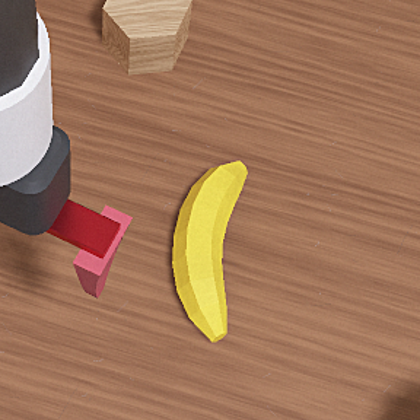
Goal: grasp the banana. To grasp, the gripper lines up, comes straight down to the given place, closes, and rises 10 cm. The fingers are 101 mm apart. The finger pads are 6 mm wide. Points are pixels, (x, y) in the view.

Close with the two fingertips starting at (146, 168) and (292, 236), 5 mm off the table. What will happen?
It's held firmly, and lifts cleanly.
